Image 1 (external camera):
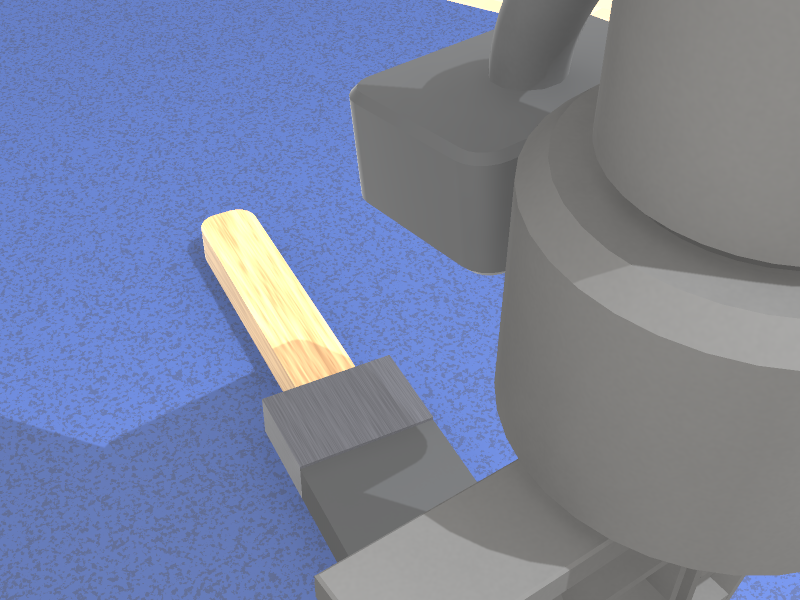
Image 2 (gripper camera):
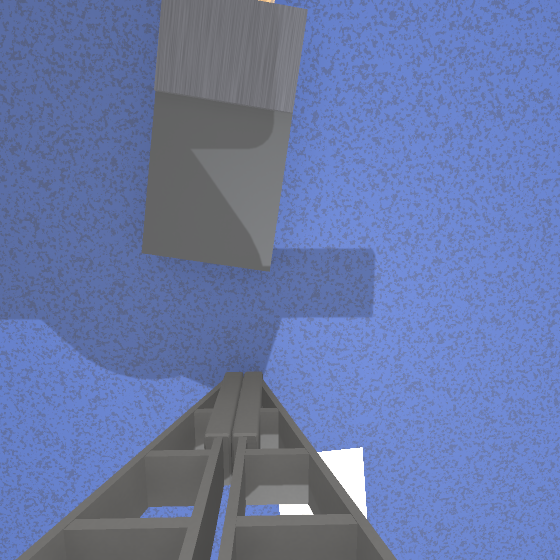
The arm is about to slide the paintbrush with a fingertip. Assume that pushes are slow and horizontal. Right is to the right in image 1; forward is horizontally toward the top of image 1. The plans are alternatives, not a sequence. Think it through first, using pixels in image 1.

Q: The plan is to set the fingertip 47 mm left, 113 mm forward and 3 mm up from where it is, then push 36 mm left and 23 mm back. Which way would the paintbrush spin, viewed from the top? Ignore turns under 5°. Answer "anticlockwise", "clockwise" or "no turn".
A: Center of mass: (334, 404)
Path: (396, 344) to (265, 401)
Looking along the push, its line passes 10 mm right of the center of mass.
Pushing on the right turns it counterclockwise.
Answer: anticlockwise

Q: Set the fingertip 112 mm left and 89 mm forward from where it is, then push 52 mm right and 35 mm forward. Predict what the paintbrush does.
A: Center of mass: (334, 404)
Path: (159, 411) to (352, 325)
Looking along the push, its line passes 26 mm left of the center of mass.
Pushing on the left turns it clockwise.
Answer: It slides, and turns clockwise by about 30° (seen from above).

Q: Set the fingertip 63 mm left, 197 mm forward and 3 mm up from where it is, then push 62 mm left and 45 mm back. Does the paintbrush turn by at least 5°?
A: Center of mass: (334, 404)
Path: (351, 173) to (150, 255)
Looking along the push, its line passes 86 mm right of the center of mass.
Pushing on the right turns it counterclockwise.
Answer: Yes.
